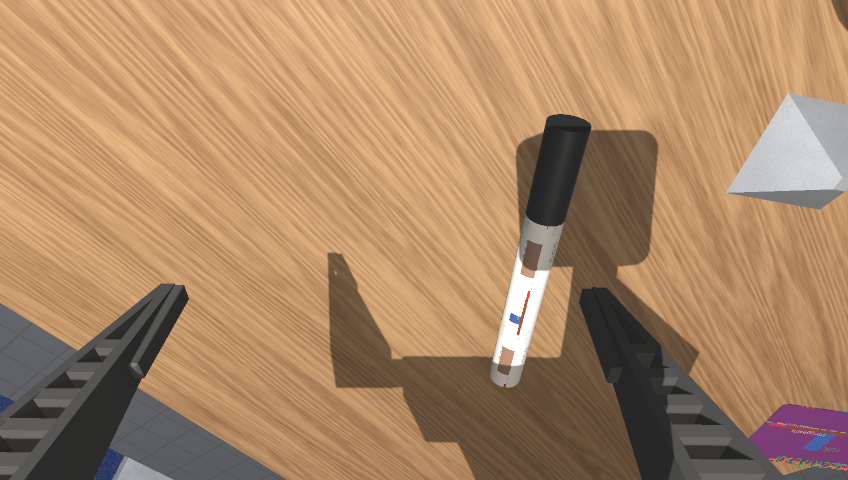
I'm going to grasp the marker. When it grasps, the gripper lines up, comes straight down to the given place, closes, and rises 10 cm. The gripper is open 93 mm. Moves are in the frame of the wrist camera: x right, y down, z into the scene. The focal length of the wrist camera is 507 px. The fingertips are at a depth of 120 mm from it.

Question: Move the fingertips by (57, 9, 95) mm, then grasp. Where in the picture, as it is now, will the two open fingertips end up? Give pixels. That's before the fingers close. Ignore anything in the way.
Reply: (426, 288) and (645, 290)

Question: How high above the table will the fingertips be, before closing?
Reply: 20 mm

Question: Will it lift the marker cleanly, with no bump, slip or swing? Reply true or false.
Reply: false
